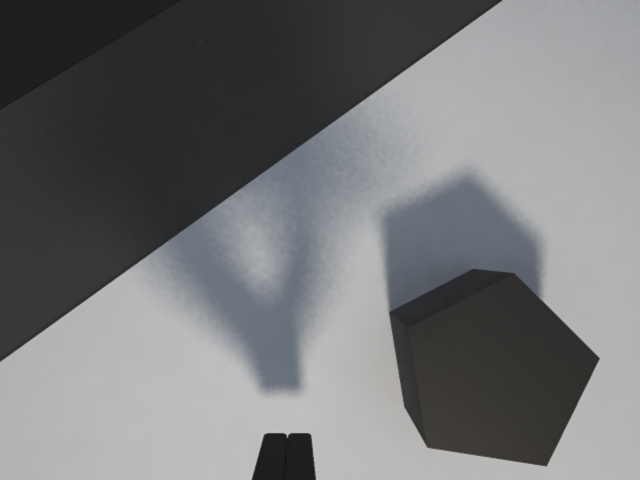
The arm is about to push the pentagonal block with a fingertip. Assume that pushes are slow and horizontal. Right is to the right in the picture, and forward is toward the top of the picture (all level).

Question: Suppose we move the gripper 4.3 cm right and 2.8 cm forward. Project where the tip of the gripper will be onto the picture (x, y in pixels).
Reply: (429, 366)

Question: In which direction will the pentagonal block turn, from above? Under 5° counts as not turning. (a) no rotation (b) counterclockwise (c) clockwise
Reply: c
